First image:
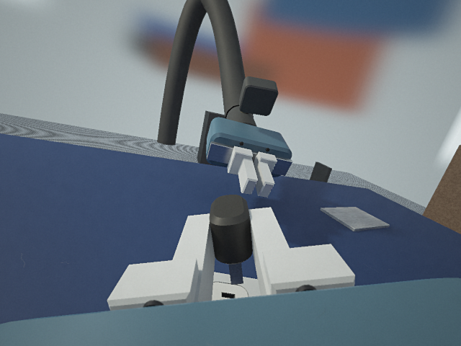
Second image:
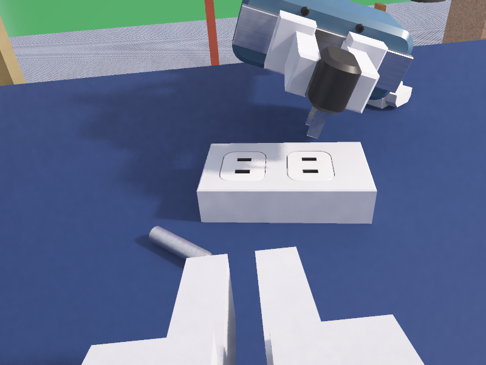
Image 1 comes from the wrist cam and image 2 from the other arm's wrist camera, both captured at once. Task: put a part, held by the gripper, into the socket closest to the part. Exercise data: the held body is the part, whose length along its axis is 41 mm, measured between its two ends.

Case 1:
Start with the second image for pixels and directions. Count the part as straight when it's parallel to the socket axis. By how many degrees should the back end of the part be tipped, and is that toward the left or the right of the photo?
18°, toward the left.

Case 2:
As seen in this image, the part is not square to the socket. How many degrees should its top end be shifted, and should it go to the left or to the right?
18 degrees, to the left
